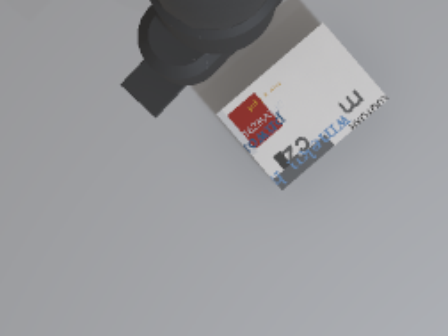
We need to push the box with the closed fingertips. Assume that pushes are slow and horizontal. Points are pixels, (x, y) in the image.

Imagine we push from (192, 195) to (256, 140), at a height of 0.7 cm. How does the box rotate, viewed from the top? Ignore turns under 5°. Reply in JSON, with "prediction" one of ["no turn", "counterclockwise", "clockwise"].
{"prediction": "no turn"}
